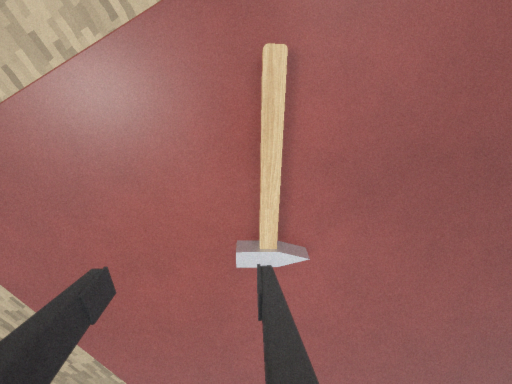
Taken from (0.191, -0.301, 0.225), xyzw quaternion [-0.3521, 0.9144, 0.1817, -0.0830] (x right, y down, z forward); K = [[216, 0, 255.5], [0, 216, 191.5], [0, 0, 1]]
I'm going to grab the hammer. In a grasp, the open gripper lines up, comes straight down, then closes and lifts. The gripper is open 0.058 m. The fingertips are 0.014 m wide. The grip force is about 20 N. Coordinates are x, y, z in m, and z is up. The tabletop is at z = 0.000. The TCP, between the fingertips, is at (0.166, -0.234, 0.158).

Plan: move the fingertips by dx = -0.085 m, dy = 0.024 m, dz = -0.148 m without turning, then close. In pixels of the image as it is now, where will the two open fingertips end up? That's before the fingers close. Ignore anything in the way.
(243, 230) and (292, 230)

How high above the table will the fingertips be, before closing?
0.010 m

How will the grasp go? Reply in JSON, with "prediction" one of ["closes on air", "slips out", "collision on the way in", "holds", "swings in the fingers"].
{"prediction": "holds"}
